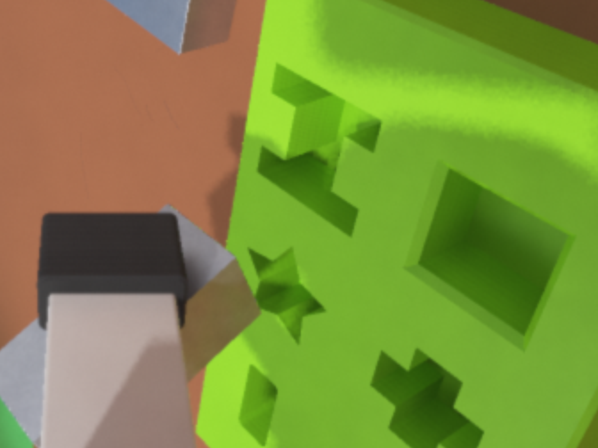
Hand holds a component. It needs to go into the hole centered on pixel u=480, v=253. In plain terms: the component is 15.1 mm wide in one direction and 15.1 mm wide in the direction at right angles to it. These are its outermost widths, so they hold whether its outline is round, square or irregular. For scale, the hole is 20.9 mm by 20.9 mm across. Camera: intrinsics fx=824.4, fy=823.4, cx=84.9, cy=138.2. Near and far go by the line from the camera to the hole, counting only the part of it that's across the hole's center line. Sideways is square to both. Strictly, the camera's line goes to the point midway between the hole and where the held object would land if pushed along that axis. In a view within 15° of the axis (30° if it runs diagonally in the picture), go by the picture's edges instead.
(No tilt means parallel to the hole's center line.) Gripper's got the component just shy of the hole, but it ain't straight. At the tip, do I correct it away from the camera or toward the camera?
Away
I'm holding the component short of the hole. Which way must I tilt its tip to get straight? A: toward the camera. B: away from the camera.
B
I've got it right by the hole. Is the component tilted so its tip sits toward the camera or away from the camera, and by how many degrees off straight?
Tip toward the camera, 22.9°
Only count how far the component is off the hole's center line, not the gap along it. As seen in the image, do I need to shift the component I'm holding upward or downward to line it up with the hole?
downward
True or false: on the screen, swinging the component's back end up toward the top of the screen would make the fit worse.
False
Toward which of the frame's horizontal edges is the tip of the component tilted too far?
Toward the top edge
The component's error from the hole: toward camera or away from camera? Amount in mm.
Away from camera, 5 mm.
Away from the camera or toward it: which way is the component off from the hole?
away
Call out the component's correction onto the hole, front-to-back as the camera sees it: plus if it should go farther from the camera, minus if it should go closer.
-5 mm
